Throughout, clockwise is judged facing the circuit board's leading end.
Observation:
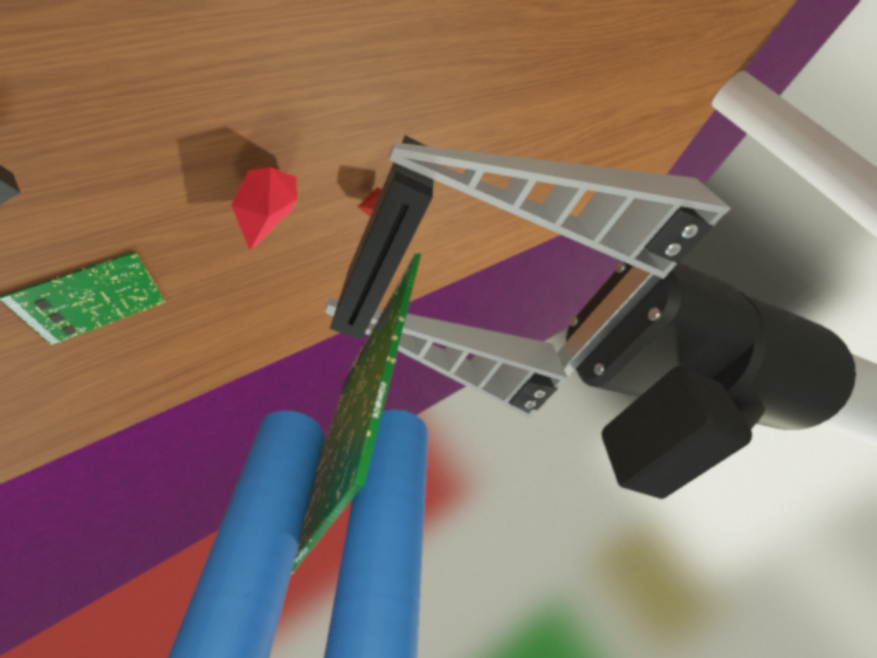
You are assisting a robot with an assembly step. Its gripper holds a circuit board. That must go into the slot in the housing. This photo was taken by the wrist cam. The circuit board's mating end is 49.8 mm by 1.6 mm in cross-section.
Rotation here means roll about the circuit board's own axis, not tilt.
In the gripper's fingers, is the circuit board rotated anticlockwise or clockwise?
anticlockwise
